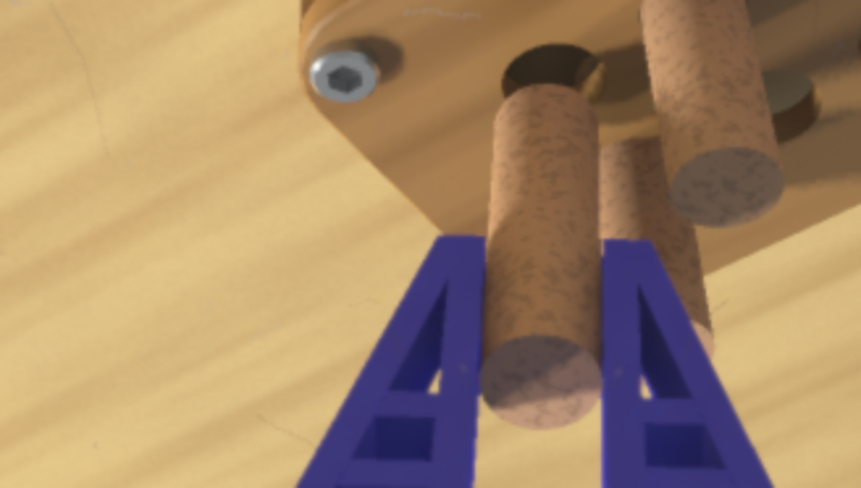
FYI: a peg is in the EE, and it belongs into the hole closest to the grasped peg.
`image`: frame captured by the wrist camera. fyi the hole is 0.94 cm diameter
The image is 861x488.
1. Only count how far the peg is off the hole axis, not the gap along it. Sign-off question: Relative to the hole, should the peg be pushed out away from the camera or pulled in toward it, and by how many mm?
In toward the camera, 2 mm

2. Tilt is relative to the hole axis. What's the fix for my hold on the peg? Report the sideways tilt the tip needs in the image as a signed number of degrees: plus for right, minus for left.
-4°

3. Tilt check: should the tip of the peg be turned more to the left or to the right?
left

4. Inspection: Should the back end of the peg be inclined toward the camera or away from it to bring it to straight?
The back end should be inclined 11° away from the camera.

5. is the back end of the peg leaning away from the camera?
no

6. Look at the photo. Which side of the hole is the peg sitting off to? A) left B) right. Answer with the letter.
A

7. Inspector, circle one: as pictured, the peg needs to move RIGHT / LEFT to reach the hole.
Right
